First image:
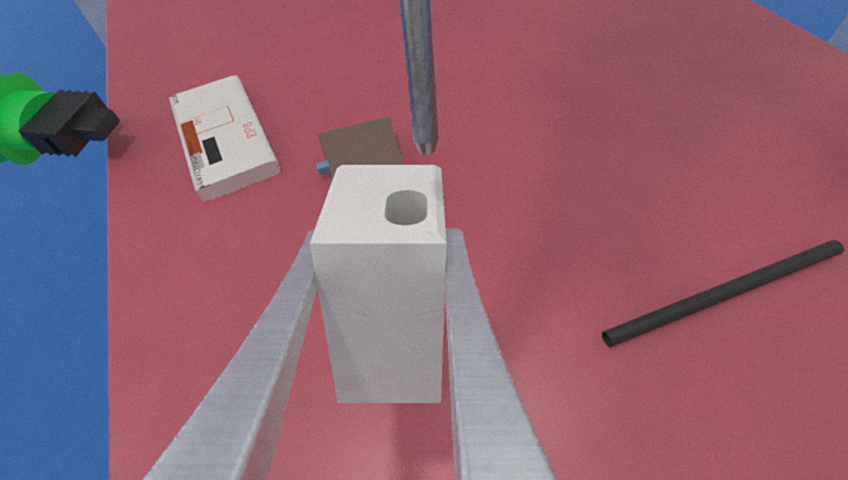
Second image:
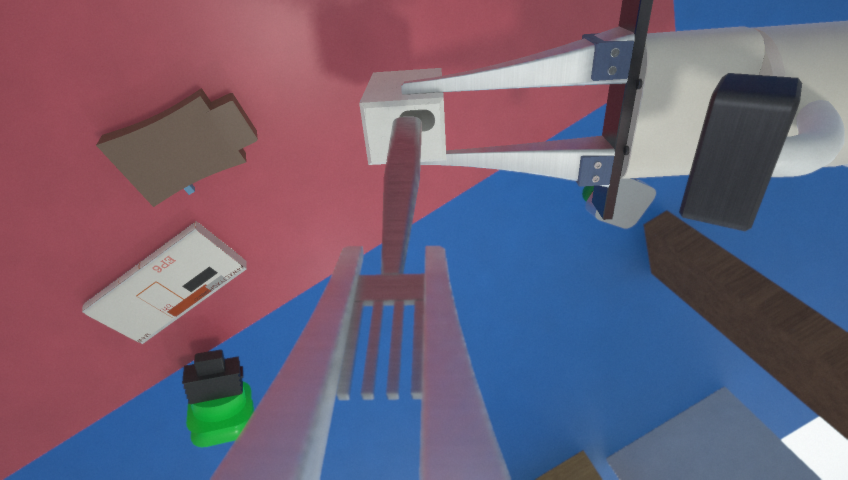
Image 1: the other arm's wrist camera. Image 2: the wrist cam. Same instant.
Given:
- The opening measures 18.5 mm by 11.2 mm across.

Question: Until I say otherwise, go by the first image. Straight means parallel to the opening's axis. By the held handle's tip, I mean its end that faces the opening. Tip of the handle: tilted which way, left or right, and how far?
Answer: 5° to the right
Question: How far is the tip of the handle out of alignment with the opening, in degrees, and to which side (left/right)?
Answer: 5 degrees, right
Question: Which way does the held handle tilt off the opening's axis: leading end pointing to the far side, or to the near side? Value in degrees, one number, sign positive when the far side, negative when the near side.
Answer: 0
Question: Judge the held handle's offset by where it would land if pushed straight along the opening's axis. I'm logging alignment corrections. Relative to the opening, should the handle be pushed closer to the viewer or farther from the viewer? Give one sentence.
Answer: It should be pushed closer to the viewer.
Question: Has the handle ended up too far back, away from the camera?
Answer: Yes
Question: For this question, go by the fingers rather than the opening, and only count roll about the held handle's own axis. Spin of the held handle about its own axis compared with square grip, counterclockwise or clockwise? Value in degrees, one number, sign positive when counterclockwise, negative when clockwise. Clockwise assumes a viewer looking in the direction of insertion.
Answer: 2
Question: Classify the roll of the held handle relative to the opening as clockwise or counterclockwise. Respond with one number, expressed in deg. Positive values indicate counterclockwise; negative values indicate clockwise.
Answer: -2
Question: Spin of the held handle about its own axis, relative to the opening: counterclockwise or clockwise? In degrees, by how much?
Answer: 2 degrees clockwise
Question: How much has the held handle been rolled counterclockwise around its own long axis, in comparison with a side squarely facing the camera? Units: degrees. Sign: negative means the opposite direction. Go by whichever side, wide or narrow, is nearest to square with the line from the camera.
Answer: -3
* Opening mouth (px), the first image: (406, 206)
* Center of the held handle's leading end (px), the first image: (427, 147)
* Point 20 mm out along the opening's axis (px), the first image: (404, 135)
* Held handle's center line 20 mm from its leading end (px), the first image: (420, 66)
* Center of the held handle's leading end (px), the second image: (407, 120)
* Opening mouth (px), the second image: (416, 120)
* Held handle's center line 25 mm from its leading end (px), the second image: (405, 144)
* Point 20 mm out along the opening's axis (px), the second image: (415, 135)
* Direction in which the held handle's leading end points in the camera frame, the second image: [0.01, -0.61, 0.79]
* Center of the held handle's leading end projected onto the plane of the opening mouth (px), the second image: (409, 110)
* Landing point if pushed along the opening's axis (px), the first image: (427, 200)
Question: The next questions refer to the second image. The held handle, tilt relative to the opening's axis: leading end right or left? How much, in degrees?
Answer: 1 degree left
